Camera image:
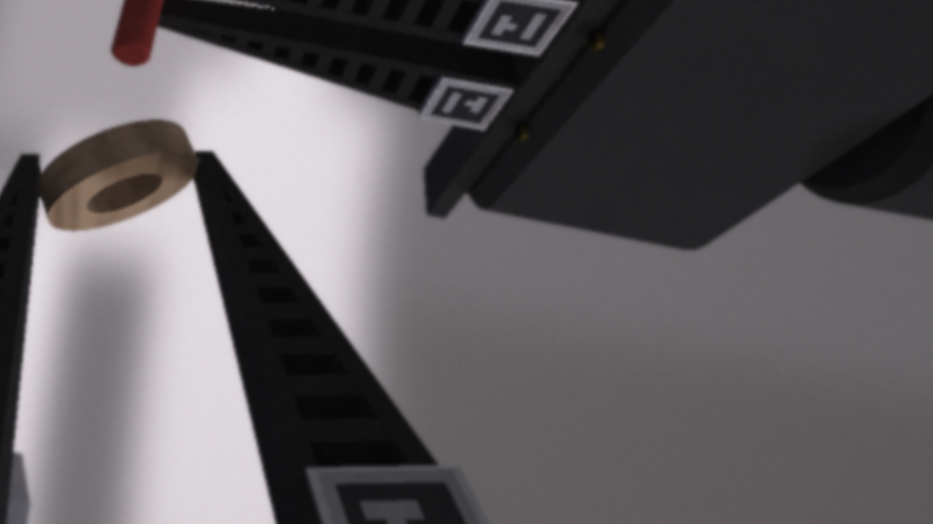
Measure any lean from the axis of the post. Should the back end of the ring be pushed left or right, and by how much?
Left, 32°
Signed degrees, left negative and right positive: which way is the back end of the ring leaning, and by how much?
+32°
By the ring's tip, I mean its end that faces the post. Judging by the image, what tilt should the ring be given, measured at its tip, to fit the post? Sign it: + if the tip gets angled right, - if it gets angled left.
32°
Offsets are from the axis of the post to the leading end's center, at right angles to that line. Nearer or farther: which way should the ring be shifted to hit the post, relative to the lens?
Nearer
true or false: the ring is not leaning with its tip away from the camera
true
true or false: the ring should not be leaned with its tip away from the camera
false
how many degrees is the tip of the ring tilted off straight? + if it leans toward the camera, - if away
+4°
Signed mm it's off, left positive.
-1.7 mm
